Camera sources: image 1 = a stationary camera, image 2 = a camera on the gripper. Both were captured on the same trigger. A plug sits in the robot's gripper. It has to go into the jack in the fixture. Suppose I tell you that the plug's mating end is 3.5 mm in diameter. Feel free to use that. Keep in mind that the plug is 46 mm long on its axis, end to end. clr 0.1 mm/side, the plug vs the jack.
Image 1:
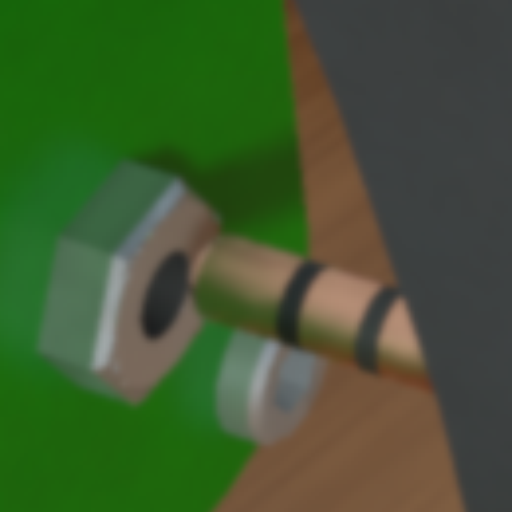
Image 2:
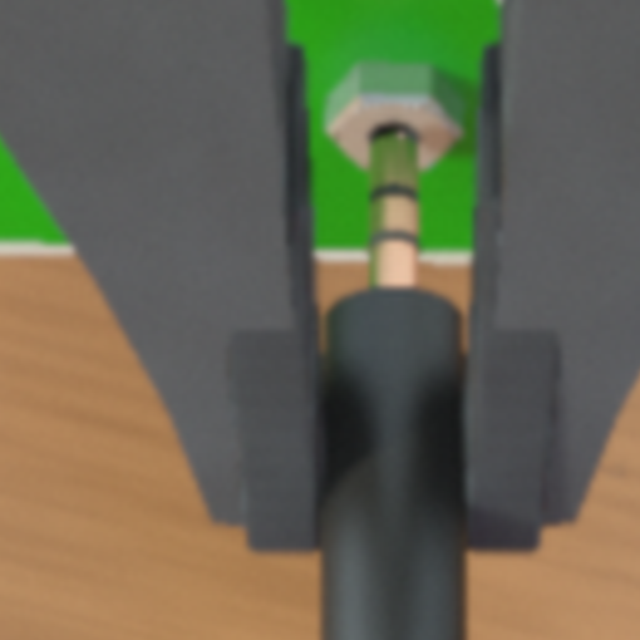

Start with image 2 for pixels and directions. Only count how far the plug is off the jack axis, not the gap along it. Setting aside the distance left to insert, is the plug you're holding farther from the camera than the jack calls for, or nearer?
Nearer
